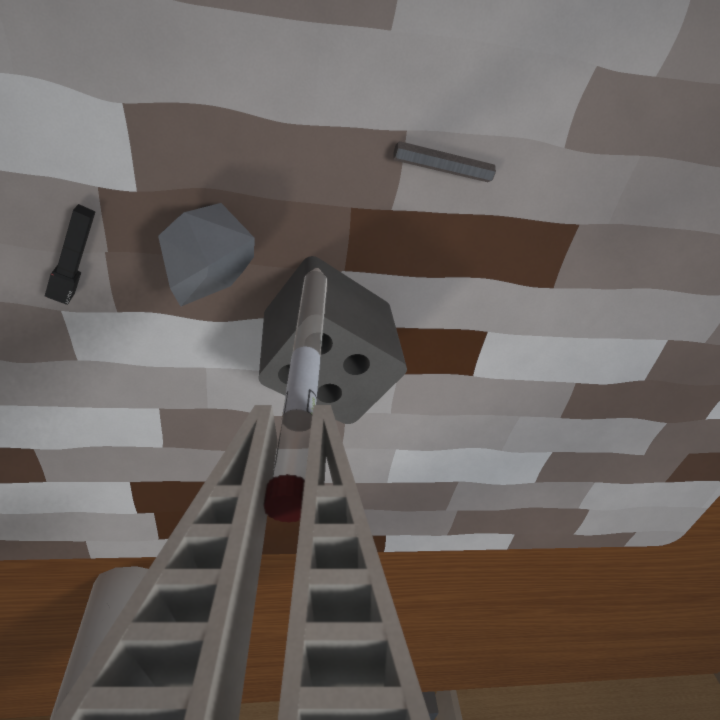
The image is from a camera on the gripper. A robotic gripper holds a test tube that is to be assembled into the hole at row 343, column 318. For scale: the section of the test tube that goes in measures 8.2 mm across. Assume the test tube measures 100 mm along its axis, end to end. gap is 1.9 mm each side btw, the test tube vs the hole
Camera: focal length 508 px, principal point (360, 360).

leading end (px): (317, 270)
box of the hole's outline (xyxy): [304, 332, 332, 355]
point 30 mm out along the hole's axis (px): (321, 391)
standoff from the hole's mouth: 6.2 mm
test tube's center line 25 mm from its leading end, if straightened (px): (319, 307)
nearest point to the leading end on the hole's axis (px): (319, 352)
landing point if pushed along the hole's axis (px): (316, 262)

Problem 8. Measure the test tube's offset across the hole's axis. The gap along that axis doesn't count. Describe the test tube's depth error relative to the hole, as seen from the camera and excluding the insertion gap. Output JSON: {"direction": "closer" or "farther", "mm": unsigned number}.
{"direction": "closer", "mm": 38.3}

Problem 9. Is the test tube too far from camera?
No

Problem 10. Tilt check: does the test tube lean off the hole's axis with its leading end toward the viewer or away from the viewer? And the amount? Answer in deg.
1.6° toward

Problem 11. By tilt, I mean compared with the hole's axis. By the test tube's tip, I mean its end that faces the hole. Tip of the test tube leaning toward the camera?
Yes
